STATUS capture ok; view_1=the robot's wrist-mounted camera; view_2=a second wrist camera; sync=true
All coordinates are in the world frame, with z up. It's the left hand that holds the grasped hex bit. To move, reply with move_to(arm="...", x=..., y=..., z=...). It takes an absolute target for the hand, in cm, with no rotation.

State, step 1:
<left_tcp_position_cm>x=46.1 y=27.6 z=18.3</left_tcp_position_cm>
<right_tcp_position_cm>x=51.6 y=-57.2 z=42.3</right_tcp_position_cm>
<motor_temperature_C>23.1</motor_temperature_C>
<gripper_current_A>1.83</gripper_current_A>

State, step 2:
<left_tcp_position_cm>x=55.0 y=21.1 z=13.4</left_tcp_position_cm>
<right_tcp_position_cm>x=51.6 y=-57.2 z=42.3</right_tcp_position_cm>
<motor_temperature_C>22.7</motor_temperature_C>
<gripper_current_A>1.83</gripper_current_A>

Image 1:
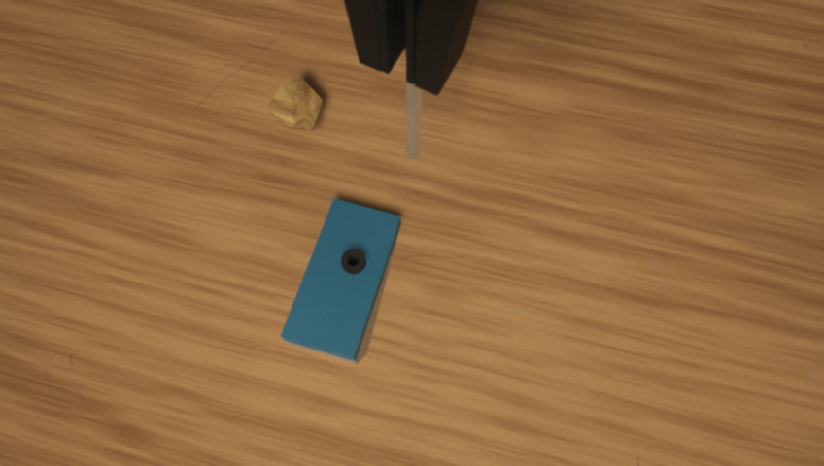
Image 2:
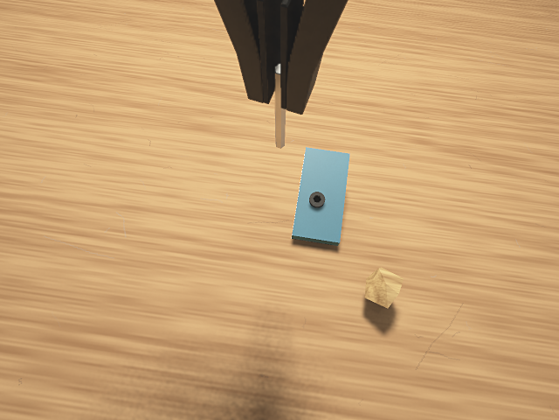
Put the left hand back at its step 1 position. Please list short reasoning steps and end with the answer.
Now at x=55.0 y=21.1 z=13.4
Move by x=-8.9 y=6.5 z=4.9
x: 55.0 - 8.9 = 46.1
y: 21.1 + 6.5 = 27.6
z: 13.4 + 4.9 = 18.3
So: move_to(arm="left", x=46.1, y=27.6, z=18.3)
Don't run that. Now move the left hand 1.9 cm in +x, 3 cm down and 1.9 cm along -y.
move_to(arm="left", x=56.9, y=19.2, z=10.4)
